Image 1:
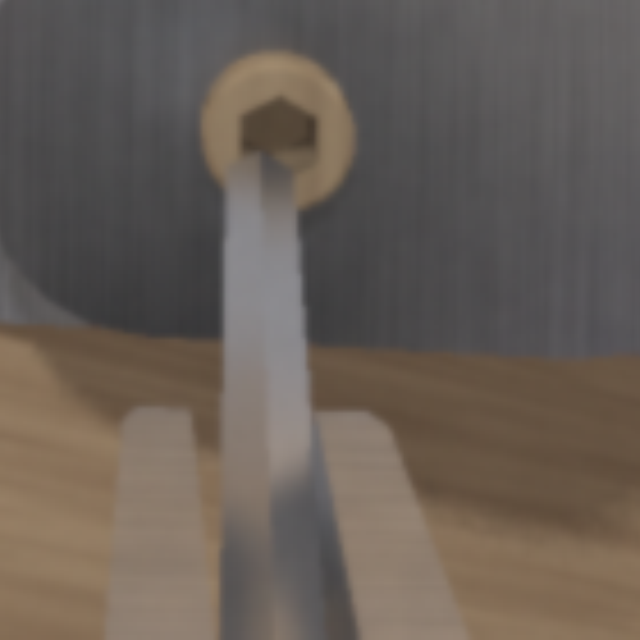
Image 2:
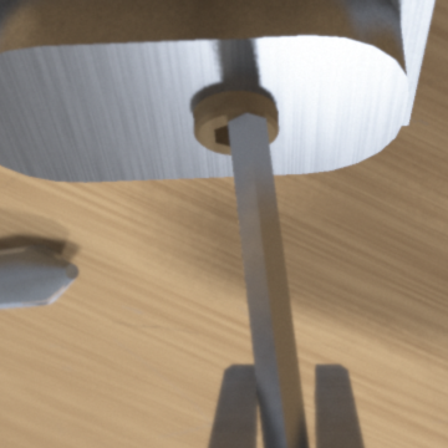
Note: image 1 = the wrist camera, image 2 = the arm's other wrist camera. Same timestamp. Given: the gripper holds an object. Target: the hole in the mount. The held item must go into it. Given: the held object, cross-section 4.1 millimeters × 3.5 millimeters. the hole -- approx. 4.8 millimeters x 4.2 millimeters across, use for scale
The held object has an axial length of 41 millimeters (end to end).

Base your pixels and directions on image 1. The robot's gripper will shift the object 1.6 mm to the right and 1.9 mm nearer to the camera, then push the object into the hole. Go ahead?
No. Tilt the object's tail end 5 degrees to the right and 7 degrees nearer to the camera, pivoting on its tip. Then make that move, and push it straight in.
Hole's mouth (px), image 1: (279, 139)
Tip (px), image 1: (259, 184)
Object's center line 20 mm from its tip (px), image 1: (265, 404)
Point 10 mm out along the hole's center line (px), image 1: (297, 204)
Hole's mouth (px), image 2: (236, 135)
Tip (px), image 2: (247, 125)
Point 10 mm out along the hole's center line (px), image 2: (240, 228)
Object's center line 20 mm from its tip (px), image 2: (269, 308)
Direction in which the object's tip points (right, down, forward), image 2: [-0.11, -0.85, 0.51]
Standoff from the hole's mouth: 0.4 mm
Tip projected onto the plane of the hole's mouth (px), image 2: (247, 121)
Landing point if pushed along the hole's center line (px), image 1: (258, 181)

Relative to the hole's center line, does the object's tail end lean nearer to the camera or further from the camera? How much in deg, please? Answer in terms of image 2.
8 degrees nearer

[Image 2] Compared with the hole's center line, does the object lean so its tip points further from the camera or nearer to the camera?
Further
